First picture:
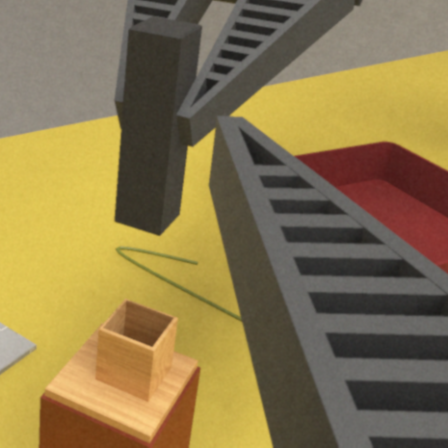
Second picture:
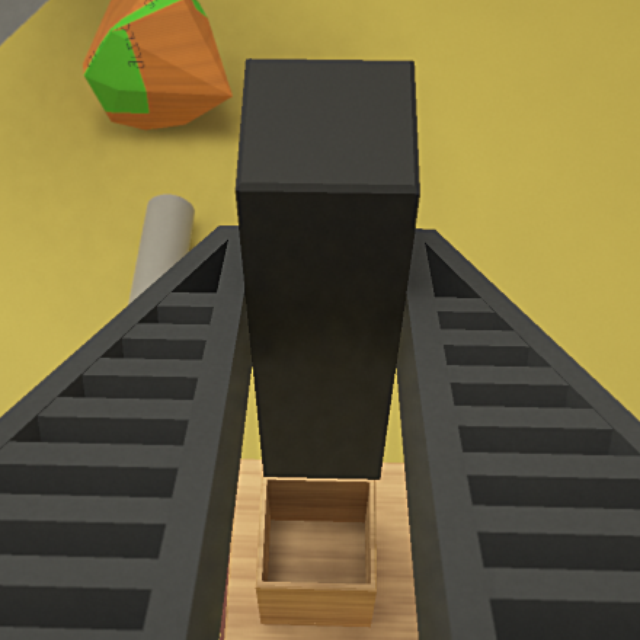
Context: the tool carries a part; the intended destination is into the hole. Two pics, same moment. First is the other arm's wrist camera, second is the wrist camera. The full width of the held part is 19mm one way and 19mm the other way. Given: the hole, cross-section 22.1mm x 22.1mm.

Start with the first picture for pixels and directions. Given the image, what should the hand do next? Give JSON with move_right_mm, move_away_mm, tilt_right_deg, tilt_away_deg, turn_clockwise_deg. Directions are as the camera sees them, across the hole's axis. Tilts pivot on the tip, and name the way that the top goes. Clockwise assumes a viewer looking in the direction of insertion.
{"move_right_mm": 0.7, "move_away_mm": -0.3, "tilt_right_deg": 0, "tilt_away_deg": 0, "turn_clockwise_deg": 0}
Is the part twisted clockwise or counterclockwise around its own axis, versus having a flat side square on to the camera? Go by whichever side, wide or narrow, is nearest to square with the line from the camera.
Clockwise
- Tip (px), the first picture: [147, 219]
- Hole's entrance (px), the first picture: [138, 322]
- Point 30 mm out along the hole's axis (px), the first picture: [144, 261]
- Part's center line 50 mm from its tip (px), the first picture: [159, 96]
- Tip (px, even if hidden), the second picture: [322, 427]
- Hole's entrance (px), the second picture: [317, 530]
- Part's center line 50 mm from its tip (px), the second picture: [326, 256]
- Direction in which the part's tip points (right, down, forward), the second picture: [0.01, 0.55, 0.84]
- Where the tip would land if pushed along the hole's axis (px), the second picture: [320, 530]
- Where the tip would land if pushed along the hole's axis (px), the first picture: [137, 322]
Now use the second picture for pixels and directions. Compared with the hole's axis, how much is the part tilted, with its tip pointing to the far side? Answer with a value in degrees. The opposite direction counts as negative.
0.1
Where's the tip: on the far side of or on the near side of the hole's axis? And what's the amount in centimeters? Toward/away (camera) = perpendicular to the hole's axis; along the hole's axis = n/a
0.0 cm
